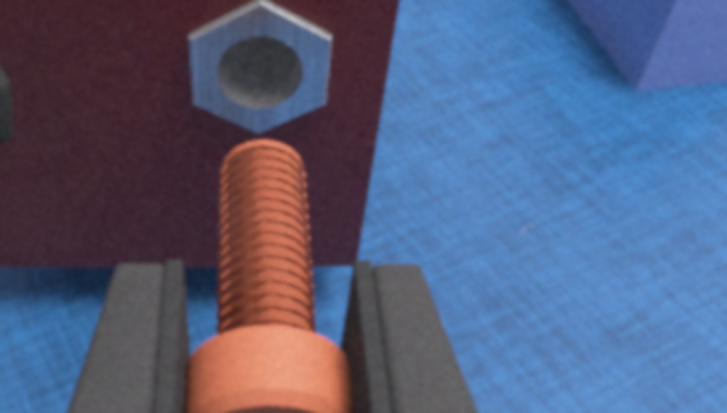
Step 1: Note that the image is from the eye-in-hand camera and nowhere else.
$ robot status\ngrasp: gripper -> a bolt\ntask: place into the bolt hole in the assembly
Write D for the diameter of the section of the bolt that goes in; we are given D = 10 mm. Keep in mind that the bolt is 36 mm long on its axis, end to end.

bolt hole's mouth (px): [259, 73]
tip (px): [262, 170]
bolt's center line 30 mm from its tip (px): [267, 391]
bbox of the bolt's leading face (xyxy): [221, 139, 303, 199]
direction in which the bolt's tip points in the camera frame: [0.00, -0.76, 0.65]
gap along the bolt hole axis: 19.0 mm
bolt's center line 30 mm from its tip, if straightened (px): [267, 391]
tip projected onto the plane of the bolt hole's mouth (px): [259, 72]
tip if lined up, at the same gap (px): [262, 172]
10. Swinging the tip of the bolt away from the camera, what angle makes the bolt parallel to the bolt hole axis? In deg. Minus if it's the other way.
0
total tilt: 0°
